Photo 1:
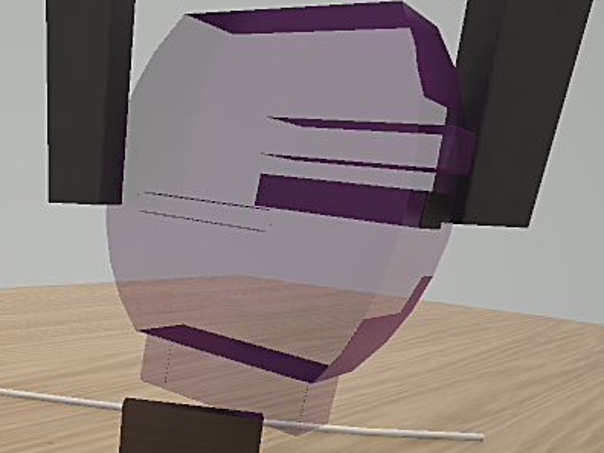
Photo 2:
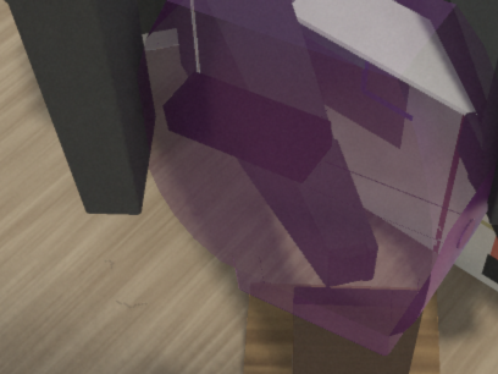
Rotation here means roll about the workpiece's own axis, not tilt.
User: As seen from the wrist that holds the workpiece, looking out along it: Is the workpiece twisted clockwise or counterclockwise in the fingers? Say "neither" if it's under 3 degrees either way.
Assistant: Clockwise
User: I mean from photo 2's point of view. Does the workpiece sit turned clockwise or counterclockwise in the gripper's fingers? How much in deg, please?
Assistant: Clockwise, 30 degrees
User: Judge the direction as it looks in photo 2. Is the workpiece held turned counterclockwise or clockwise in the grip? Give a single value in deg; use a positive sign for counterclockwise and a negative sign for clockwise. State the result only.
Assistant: -30
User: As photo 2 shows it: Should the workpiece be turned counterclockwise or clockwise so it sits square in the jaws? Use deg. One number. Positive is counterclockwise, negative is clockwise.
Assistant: +30
